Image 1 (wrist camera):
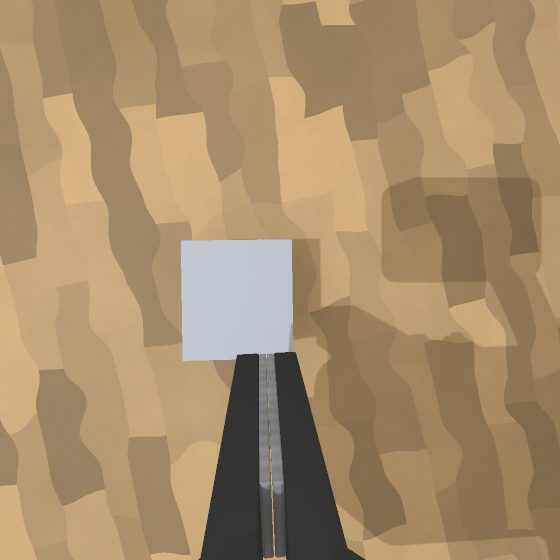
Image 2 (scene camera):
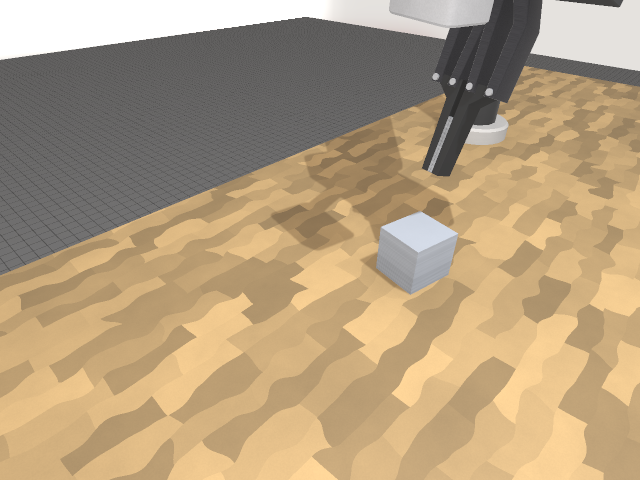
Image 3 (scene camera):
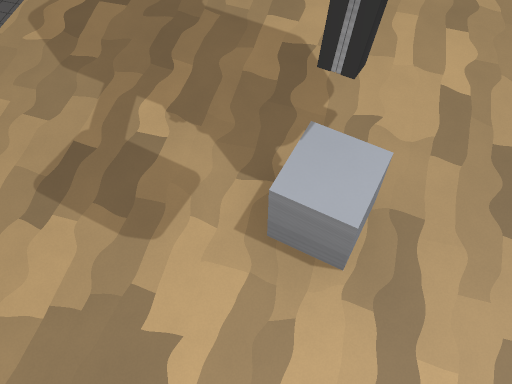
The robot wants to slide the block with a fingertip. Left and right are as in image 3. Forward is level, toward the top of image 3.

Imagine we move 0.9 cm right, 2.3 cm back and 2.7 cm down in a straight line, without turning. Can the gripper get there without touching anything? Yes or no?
Yes
